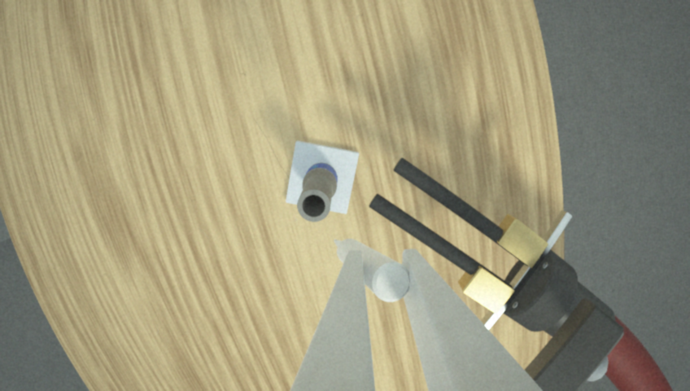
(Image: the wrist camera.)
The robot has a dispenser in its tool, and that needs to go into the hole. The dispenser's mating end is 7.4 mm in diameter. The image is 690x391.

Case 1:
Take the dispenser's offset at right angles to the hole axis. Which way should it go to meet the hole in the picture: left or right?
Left

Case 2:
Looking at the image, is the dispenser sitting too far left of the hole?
No

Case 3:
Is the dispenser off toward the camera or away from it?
away

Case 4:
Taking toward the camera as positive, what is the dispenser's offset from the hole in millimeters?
-10.2 mm

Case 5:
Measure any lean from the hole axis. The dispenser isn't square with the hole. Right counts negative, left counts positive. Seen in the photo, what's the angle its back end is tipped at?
-7.3°

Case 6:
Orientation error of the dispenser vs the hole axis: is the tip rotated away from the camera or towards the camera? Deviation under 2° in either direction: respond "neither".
away

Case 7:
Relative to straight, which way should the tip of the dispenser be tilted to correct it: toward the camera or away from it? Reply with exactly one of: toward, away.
toward
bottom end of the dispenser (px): (334, 240)
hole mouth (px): (313, 206)
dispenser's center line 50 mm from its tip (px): (351, 252)
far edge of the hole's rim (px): (312, 216)
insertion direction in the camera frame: [0.00, -0.27, 0.96]
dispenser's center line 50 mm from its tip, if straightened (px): (332, 280)
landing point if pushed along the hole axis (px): (336, 224)
